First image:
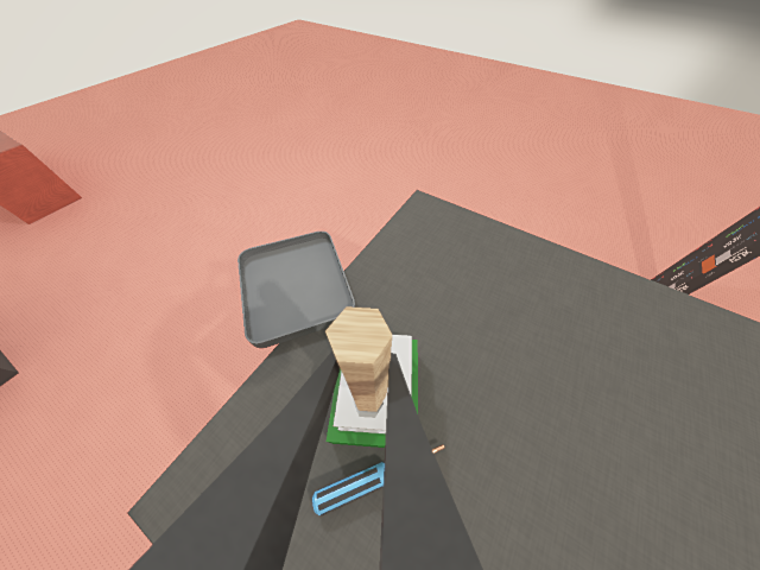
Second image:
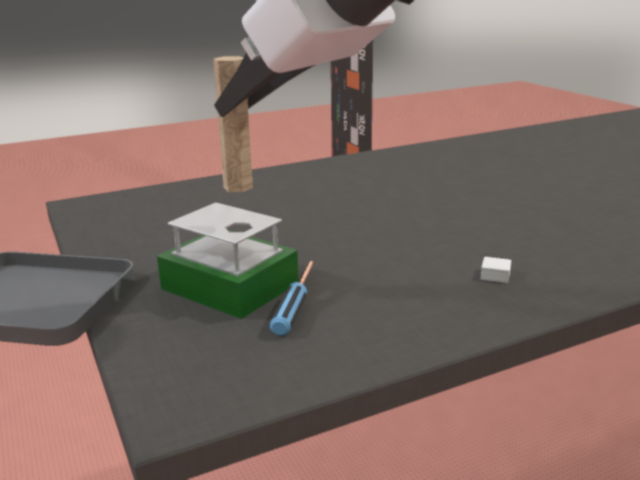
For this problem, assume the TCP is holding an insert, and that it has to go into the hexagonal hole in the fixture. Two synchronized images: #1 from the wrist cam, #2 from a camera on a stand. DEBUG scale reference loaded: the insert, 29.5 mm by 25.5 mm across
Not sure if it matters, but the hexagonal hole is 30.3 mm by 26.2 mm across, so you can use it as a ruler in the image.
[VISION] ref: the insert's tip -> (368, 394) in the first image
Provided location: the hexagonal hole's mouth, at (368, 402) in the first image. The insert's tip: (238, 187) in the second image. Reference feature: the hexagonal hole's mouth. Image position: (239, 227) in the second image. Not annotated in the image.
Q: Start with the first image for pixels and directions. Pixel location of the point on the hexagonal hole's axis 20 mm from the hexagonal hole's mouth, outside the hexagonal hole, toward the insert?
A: (367, 398)
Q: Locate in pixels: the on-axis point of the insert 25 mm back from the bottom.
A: (367, 387)
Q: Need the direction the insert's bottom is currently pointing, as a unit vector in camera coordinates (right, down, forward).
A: [-0.01, 0.55, 0.83]
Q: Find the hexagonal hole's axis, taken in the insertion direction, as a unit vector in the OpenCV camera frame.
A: [-0.01, 0.55, 0.83]
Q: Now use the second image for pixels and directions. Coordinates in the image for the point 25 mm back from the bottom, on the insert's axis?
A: (236, 163)
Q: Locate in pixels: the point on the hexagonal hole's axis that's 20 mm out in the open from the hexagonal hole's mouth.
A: (237, 209)
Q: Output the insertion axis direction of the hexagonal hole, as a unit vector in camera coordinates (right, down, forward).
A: [0.02, 0.92, 0.40]
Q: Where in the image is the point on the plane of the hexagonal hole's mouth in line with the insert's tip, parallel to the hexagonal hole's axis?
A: (241, 227)
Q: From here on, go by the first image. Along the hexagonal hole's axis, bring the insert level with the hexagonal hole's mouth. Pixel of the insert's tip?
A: (370, 403)
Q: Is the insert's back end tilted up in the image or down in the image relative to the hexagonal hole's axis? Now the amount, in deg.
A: 0 deg
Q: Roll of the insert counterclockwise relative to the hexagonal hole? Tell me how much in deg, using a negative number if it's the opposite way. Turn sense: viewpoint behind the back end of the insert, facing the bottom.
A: 0
